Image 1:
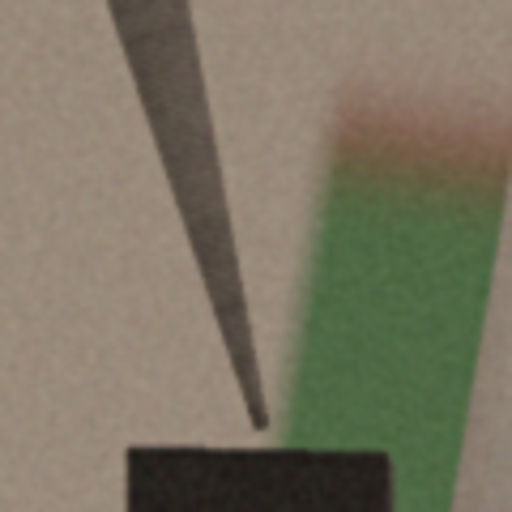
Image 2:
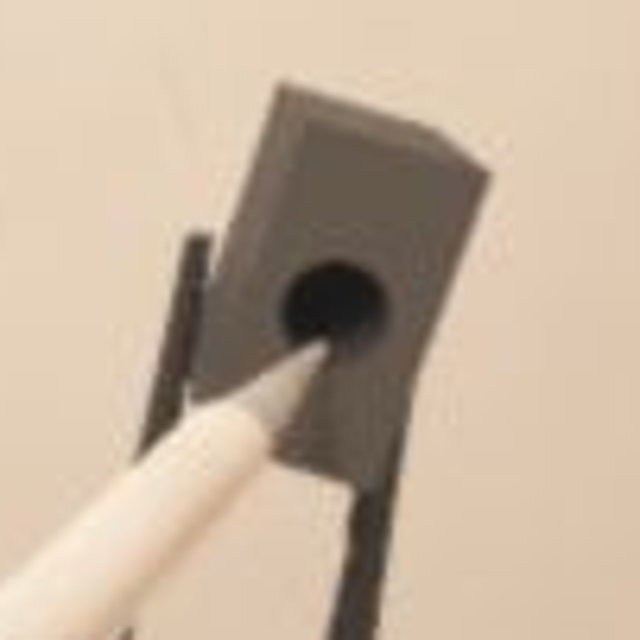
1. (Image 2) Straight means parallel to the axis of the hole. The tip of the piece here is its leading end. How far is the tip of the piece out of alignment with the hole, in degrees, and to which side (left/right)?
17 degrees, right
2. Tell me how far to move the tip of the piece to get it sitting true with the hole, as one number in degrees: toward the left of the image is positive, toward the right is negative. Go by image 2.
17°
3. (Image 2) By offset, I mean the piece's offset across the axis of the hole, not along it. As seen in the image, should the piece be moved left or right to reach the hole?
Right
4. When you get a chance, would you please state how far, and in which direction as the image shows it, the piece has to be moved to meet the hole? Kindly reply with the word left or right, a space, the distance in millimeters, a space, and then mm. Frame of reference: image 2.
right 1.6 mm
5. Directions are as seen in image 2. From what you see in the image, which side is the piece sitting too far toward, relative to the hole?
The left
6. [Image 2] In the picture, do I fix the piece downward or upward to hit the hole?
Fix it upward in the picture.
